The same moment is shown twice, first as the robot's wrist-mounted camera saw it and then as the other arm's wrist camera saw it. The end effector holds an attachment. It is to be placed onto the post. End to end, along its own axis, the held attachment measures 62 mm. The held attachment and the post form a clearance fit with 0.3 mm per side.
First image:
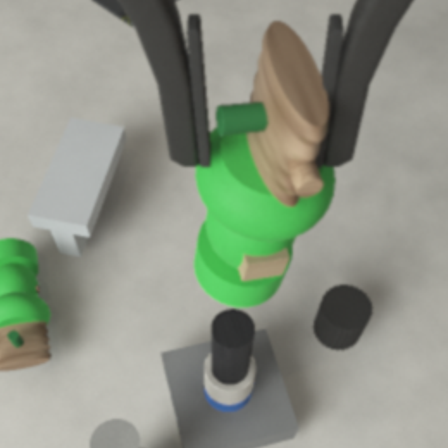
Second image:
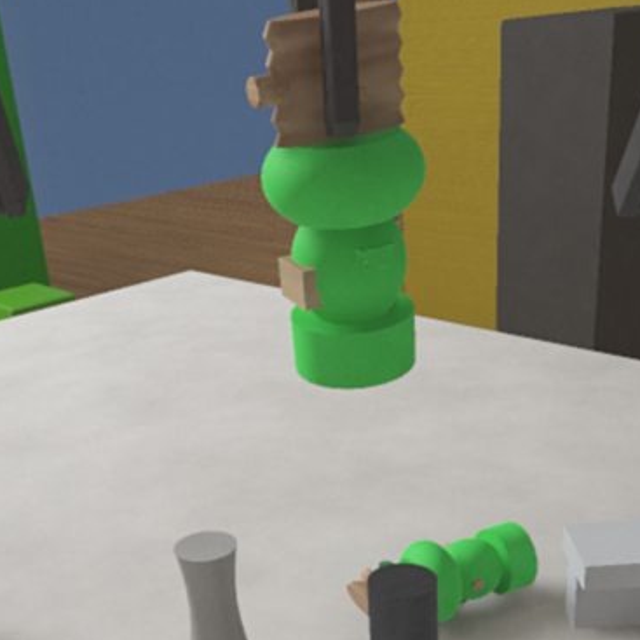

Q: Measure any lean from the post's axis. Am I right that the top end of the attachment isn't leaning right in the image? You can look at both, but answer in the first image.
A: No
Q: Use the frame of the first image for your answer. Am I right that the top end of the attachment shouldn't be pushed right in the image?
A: Yes
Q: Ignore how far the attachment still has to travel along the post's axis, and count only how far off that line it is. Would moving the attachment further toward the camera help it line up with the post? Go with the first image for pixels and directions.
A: No
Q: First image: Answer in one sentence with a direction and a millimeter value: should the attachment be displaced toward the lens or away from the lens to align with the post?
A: It should be displaced 8 mm away from the lens.
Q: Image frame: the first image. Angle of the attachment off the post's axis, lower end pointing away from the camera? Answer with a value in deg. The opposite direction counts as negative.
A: 2
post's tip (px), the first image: (233, 328)
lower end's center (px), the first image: (239, 267)
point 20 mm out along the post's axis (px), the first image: (235, 299)
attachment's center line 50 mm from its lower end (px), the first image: (280, 127)
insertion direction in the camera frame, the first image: [-0.06, 0.42, 0.90]
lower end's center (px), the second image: (355, 363)
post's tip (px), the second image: (402, 580)
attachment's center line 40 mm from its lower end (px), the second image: (342, 152)
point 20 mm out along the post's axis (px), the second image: (399, 498)
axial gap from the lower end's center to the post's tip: 0.051 m
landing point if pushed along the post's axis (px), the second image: (366, 585)
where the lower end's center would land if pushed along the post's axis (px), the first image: (232, 348)
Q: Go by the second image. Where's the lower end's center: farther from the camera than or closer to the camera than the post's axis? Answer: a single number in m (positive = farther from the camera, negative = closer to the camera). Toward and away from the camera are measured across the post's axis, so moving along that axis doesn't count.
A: -0.002
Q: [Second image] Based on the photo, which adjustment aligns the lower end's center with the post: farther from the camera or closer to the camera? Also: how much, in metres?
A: farther, 0.002 m
